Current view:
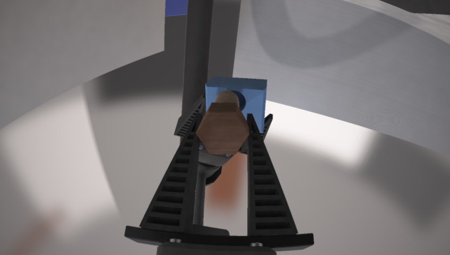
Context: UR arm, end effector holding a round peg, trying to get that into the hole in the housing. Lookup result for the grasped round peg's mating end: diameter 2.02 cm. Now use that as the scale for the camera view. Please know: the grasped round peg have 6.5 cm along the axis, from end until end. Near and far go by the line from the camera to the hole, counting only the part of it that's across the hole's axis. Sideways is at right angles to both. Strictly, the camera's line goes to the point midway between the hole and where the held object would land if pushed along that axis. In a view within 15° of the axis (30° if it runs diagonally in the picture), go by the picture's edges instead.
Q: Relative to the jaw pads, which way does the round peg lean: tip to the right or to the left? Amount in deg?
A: 0°
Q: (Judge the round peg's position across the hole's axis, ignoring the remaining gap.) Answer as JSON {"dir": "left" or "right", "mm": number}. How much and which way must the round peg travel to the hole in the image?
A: {"dir": "right", "mm": 5}
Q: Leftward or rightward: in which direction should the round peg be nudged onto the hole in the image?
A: Rightward
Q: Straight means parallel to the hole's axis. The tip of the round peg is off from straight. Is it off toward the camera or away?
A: away
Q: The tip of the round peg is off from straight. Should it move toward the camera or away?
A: toward
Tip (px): [226, 102]
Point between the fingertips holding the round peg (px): [224, 115]
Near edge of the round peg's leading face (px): [232, 91]
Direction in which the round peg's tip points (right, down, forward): [0.05, -0.38, 0.92]
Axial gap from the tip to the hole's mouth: 2 mm
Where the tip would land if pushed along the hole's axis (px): [227, 101]
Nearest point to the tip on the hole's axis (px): [233, 103]
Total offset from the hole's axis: 6 mm
